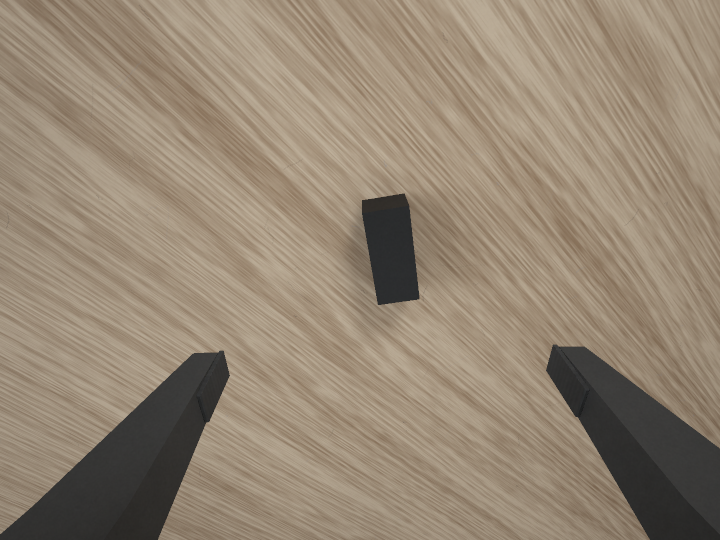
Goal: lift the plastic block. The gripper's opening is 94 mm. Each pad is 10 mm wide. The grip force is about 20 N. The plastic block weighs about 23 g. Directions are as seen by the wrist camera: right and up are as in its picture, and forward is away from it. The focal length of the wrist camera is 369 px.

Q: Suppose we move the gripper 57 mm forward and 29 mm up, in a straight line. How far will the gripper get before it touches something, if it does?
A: All the way

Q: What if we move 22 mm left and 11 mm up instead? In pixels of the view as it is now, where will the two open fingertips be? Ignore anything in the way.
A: (151, 324) and (472, 318)

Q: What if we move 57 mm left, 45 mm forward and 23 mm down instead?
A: (129, 389) and (355, 386)

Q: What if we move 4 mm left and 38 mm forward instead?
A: (250, 338) and (487, 334)

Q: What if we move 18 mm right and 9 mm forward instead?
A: (294, 355) and (591, 350)
